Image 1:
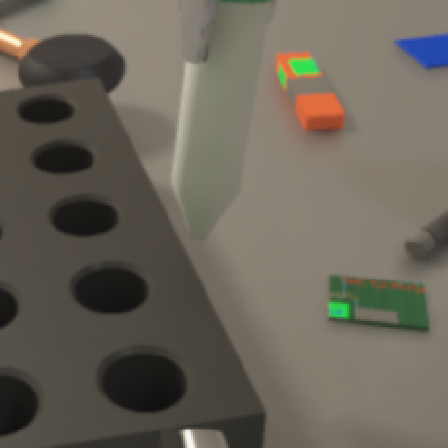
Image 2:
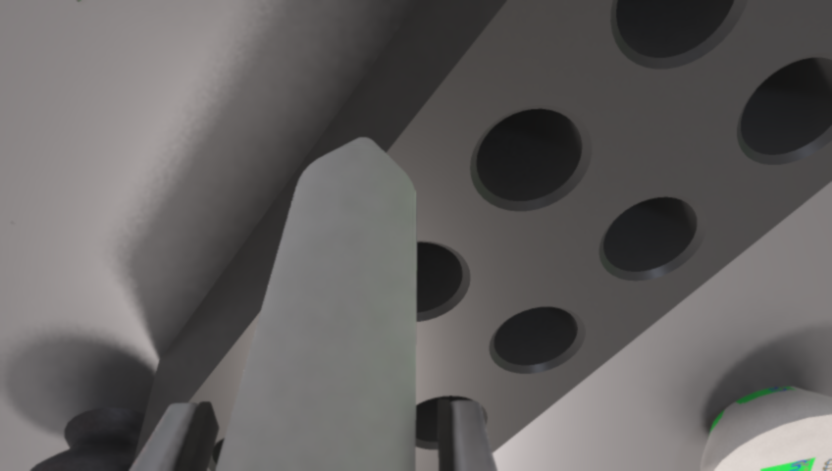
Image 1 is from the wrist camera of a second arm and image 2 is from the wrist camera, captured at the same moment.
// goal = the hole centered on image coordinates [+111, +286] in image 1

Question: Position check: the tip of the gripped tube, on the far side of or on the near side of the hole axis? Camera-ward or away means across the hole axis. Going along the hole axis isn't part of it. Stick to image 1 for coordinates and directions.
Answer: far side
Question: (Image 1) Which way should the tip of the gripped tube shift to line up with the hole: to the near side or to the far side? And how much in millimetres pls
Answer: 22.9 mm to the near side
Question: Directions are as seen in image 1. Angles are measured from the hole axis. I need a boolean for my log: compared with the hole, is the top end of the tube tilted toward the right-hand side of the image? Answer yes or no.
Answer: yes
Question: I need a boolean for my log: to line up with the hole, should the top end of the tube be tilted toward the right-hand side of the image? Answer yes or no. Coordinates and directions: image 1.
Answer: no
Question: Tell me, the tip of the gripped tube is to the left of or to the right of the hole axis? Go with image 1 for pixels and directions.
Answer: right
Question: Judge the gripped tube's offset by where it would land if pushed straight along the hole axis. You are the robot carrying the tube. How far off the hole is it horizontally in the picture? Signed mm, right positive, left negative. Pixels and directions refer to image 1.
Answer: +26.5 mm
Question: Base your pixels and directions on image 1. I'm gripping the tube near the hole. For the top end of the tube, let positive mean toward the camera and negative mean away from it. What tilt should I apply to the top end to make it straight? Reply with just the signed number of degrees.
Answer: 4
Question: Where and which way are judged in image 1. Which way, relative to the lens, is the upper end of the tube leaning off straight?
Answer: Away from the lens
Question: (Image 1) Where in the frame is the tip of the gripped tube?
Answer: (198, 236)
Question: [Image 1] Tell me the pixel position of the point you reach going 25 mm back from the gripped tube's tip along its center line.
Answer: (208, 165)
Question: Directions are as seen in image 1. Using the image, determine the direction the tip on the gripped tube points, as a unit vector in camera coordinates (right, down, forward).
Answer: [-0.03, 0.87, 0.48]
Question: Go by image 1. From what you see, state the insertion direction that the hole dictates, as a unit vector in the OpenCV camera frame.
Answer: [0.08, 0.84, 0.54]
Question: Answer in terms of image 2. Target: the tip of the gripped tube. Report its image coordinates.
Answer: (363, 149)
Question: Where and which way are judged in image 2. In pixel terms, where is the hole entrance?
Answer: (531, 161)
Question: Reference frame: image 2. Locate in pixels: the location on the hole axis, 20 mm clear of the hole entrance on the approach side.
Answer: (558, 219)
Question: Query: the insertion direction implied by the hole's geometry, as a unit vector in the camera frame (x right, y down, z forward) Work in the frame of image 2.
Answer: [-0.11, -0.62, 0.78]
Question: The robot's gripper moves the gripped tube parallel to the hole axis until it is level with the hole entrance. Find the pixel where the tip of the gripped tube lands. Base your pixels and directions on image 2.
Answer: (363, 142)
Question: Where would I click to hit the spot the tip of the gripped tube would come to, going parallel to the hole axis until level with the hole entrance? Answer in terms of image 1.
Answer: (198, 242)
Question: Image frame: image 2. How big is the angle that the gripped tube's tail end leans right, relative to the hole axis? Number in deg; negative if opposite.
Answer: -6
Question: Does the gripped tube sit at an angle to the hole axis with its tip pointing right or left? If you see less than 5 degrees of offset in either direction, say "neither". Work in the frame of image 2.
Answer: right
